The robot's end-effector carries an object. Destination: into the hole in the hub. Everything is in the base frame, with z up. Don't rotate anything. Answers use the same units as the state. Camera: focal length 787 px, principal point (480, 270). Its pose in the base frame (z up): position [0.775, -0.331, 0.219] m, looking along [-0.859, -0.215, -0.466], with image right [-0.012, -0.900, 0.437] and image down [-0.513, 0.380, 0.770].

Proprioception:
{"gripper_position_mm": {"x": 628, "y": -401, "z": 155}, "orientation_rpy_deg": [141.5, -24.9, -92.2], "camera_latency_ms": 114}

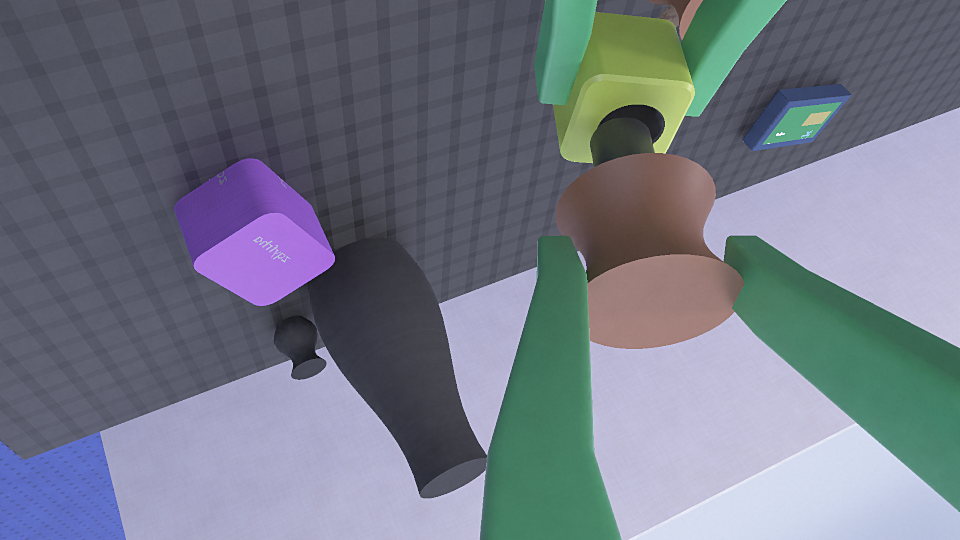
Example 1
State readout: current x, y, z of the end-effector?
{"x": 628, "y": -401, "z": 155}

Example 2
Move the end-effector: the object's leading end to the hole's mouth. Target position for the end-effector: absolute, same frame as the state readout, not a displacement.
{"x": 629, "y": -404, "z": 154}
